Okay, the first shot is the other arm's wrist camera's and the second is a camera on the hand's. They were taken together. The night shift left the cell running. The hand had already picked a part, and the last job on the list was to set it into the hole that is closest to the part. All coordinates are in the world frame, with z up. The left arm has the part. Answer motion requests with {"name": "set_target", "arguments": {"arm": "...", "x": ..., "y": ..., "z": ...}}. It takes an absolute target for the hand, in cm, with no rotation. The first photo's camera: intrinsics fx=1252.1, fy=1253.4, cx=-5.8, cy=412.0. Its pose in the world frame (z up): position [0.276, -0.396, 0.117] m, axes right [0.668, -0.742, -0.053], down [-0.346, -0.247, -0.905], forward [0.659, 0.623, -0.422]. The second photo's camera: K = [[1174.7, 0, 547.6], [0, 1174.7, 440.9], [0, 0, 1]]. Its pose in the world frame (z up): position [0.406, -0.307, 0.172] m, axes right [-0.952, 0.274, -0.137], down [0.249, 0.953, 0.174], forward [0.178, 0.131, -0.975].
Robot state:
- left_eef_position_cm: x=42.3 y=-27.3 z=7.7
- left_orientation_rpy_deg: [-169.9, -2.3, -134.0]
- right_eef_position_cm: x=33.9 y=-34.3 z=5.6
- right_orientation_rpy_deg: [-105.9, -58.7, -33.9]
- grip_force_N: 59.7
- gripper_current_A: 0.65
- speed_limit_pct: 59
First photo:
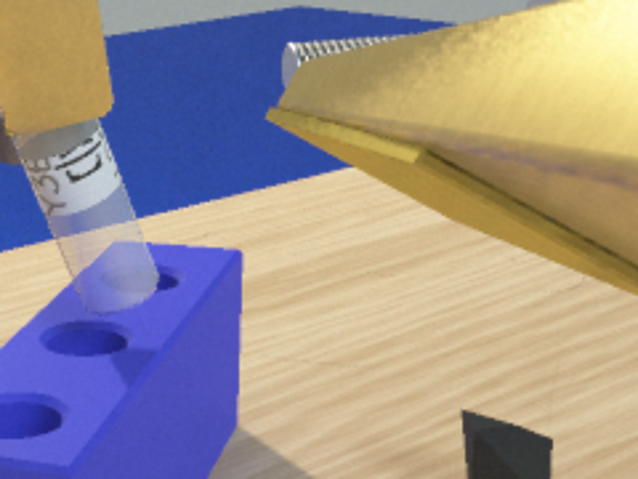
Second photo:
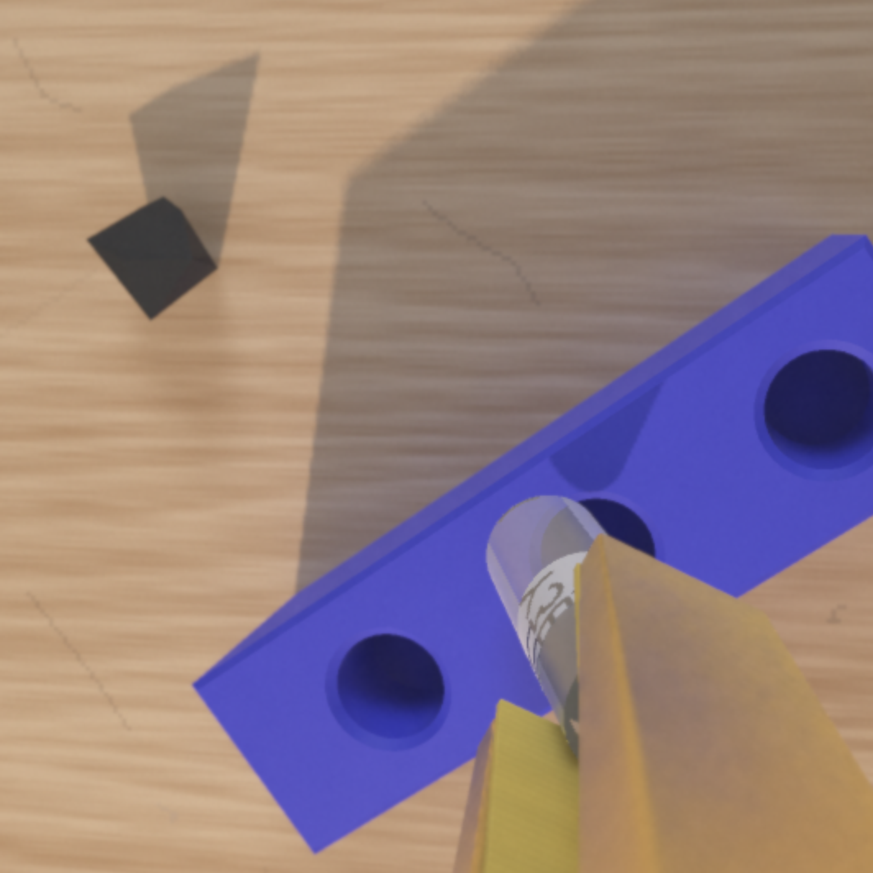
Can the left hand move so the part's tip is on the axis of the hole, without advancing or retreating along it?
{"name": "set_target", "arguments": {"arm": "left", "x": 41.9, "y": -26.9, "z": 7.7}}

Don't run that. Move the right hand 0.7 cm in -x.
{"name": "set_target", "arguments": {"arm": "right", "x": 33.2, "y": -34.3, "z": 5.6}}
